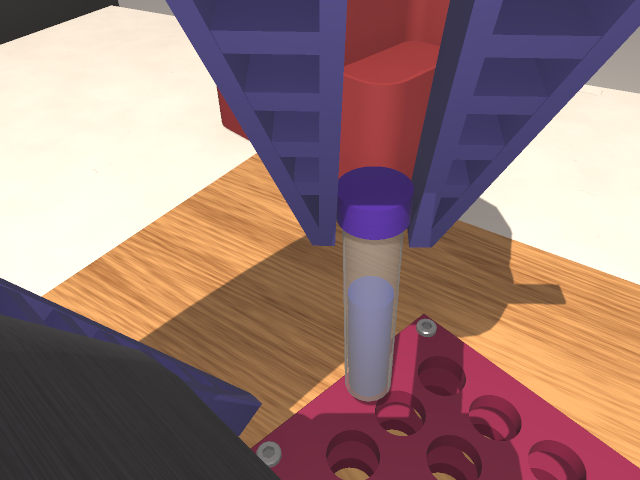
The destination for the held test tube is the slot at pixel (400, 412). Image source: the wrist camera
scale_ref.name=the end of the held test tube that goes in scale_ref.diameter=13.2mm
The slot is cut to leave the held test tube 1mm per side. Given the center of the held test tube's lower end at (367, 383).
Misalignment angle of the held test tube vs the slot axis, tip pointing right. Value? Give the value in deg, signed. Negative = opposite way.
1

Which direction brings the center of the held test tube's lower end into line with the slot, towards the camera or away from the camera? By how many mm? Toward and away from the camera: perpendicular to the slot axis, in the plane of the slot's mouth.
0.4 mm towards

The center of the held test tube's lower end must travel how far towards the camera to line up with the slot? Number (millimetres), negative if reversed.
0.4

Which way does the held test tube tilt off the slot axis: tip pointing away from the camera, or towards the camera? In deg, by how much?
1° away

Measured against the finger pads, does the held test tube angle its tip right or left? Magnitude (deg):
3° right

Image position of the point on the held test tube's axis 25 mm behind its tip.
(369, 327)

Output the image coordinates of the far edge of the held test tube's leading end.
(370, 366)

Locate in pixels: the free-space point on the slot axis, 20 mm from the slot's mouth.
(406, 372)

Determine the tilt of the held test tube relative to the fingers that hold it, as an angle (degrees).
14

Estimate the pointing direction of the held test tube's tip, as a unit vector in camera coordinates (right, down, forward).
[0.04, 0.76, 0.65]

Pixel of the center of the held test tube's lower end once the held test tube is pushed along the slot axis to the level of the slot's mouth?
(365, 405)
